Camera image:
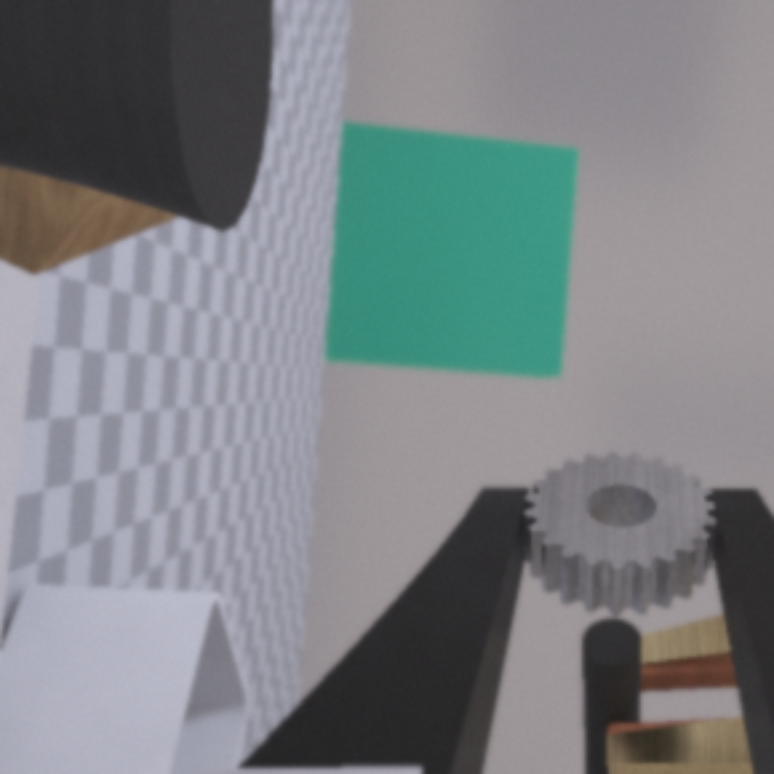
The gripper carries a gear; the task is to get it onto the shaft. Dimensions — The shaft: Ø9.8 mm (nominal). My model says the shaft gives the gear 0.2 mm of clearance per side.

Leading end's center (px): [619, 551]
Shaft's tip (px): [611, 640]
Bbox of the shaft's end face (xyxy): [581, 618, 641, 664]
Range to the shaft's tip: 17.6 cm
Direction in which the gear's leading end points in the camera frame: [-0.06, 0.86, 0.51]
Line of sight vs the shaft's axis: 41°
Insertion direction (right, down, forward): [-0.03, 0.80, 0.60]
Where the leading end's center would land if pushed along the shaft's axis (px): [618, 648]
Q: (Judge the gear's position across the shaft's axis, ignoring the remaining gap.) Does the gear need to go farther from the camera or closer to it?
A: Farther from the camera, by 1.5 mm.
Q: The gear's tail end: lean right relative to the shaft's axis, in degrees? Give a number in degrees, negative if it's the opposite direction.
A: 2
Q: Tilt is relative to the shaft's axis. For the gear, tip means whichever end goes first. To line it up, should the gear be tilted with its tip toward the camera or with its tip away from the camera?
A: Tilt it 6° with its tip away from the camera.
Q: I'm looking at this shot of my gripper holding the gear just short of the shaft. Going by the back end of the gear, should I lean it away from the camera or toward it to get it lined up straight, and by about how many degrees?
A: Toward the camera, 6°
